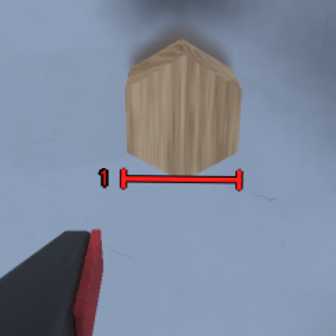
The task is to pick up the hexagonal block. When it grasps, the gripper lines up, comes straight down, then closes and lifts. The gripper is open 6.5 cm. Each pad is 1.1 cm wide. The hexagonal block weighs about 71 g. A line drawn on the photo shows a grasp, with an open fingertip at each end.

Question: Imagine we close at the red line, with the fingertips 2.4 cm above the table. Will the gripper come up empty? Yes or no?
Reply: Yes
